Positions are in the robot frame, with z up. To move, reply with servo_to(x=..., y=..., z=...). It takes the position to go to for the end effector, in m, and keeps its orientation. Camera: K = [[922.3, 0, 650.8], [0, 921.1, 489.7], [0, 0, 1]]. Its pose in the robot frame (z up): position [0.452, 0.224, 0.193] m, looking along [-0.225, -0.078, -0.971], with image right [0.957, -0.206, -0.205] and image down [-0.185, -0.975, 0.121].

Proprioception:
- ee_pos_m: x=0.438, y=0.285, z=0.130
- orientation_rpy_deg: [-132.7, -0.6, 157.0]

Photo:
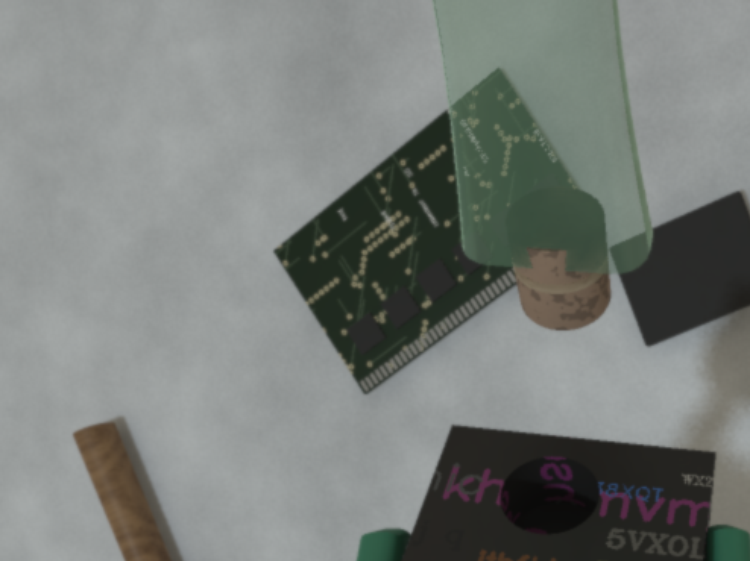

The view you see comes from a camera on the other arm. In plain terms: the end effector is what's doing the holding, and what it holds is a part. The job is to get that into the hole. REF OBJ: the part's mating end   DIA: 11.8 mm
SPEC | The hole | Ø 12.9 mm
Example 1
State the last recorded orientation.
[-132.7, -0.6, 157.0]
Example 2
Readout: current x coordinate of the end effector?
0.438 m
